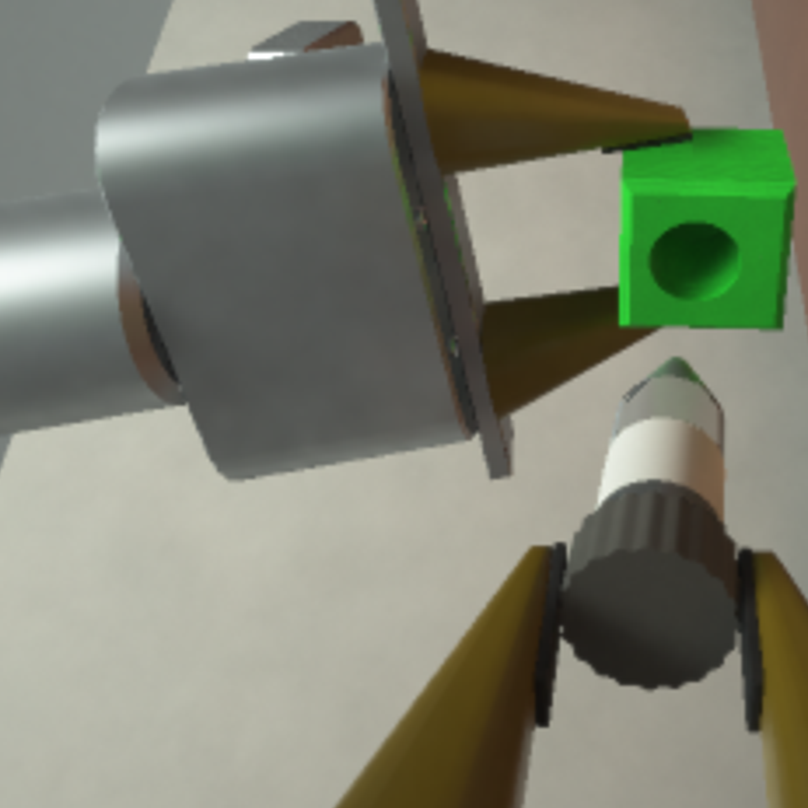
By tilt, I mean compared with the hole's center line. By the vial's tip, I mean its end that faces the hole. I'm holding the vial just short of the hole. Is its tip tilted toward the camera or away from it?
Away from the camera.
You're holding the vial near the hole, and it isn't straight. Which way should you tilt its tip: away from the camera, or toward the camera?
toward
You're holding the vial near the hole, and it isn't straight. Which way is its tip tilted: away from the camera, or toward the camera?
away
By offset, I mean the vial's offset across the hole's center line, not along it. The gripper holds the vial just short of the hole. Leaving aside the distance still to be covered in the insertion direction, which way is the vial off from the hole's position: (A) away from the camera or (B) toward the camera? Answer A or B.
A
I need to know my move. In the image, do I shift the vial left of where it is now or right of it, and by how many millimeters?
Right of it, 4 mm
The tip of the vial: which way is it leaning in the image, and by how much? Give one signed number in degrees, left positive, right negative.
-4°
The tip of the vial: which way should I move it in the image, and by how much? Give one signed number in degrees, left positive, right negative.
4°
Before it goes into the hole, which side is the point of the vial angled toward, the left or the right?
It's angled toward the right.
